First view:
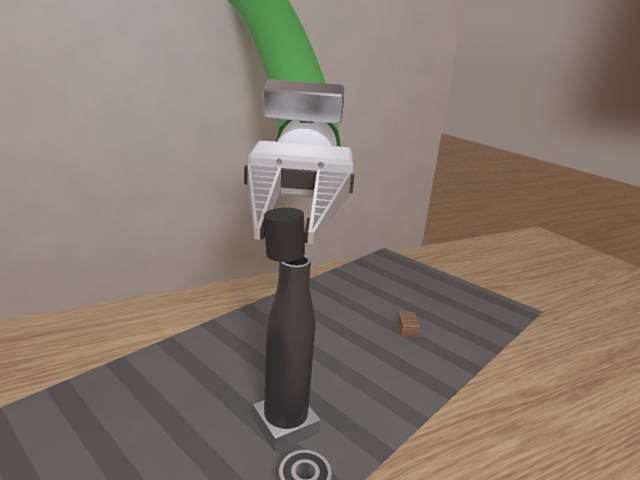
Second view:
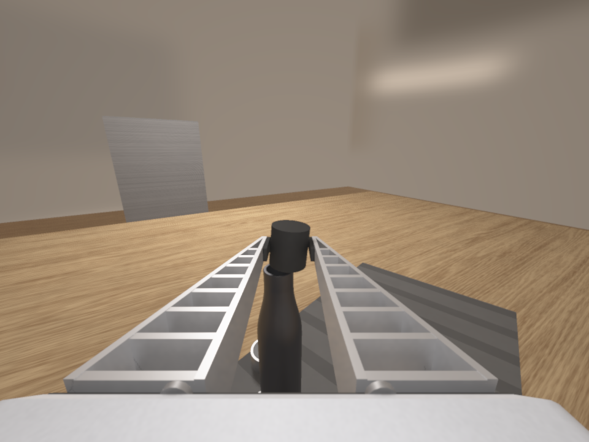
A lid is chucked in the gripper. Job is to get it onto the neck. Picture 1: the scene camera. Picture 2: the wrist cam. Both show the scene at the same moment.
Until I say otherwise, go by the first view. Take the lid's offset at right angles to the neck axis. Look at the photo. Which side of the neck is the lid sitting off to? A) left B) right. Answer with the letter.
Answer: A

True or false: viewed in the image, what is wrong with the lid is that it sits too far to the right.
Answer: False

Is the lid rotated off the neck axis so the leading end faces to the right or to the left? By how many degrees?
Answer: Right, 5.1°
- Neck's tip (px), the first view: (295, 259)
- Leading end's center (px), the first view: (285, 253)
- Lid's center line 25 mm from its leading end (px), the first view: (283, 216)
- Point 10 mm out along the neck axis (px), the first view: (295, 245)
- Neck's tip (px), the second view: (278, 268)
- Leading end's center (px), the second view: (287, 263)
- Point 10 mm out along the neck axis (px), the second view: (278, 254)
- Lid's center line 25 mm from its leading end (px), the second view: (290, 227)
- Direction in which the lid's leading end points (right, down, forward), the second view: [-0.09, 0.95, 0.30]
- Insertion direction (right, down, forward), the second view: [0.00, 0.95, 0.30]
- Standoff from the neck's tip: 3.6 mm
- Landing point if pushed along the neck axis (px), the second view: (287, 268)
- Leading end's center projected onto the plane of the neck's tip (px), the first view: (285, 259)

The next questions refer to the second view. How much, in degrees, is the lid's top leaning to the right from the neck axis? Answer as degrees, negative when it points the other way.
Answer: 5.1

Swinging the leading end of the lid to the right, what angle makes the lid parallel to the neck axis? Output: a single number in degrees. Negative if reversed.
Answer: 5.1
